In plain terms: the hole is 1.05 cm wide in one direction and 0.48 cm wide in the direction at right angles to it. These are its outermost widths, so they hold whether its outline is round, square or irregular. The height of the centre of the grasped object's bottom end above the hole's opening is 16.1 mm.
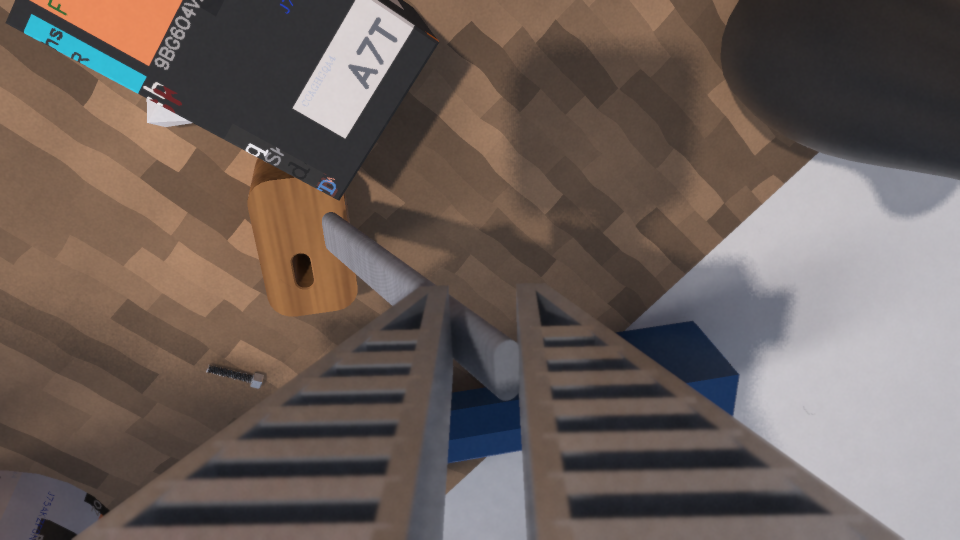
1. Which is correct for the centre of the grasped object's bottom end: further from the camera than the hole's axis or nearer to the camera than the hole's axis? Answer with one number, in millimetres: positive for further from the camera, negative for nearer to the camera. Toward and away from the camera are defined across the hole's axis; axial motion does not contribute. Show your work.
Tip at (332, 232), hole at (303, 271)
Gap along the axis ≈ 16.1 mm
Pushed straight in, it lands at (331, 206)
Its miss has a component of 65.4 px nearer to the camera
Scale that way ≈ 3.43 px/mm
Offset = 65.4 / 3.43 = 19.1 mm
Final answer: -19.1

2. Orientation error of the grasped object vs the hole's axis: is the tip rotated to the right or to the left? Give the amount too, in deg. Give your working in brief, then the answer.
Tip at (332, 232)
50 mm back along its center line: (418, 300)
If it were straight, that would be at (337, 346)
The difference has a component of 80.5 px to the right
At about 5.49 px/mm, that's 80.5 / 5.49 = 14.7 mm
Its rear end leans asin(14.7 / 50) = 17° that way, so its tip points to the left
Final answer: Left, 17°

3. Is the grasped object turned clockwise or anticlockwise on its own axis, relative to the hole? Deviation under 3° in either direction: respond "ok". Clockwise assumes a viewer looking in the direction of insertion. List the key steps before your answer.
Across its tip, its midline runs from (323, 234) to (340, 230)
Matched to the hole, that would run from (323, 234) to (340, 229)
So it's rolled about 1° clockwise
Final answer: ok

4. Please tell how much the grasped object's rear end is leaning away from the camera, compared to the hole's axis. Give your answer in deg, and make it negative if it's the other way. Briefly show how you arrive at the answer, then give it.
Tip at (332, 232)
50 mm back along its center line: (418, 300)
If it were straight, that would be at (337, 346)
The difference has a component of 36.9 px nearer to the camera
At about 4.67 px/mm, that's 36.9 / 4.67 = 7.9 mm
Its rear end leans asin(7.9 / 50) = 9° that way, so its tip points further from the camera
Final answer: -9
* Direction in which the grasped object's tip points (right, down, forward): [-0.48, -0.29, 0.82]
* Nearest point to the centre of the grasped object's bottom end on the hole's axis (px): (302, 301)
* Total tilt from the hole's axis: 19°
